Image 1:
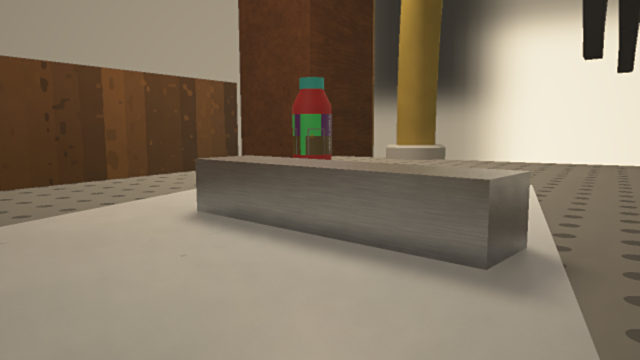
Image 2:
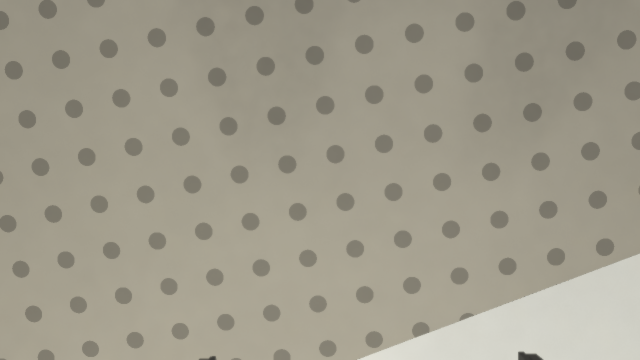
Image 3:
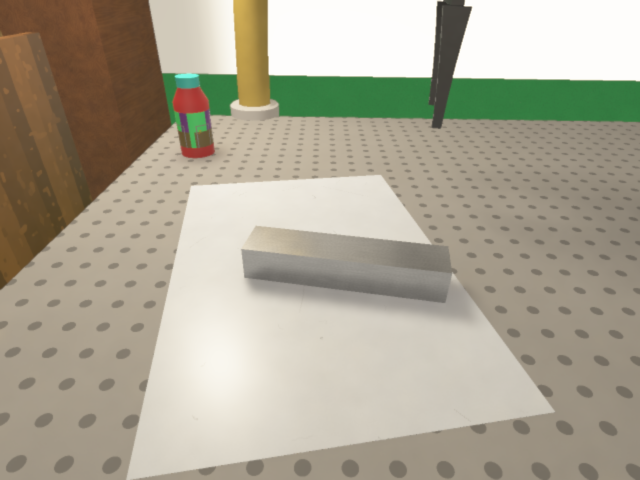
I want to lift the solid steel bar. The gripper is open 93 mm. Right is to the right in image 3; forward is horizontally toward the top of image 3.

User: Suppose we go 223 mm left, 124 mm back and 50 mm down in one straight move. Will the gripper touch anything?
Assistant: No
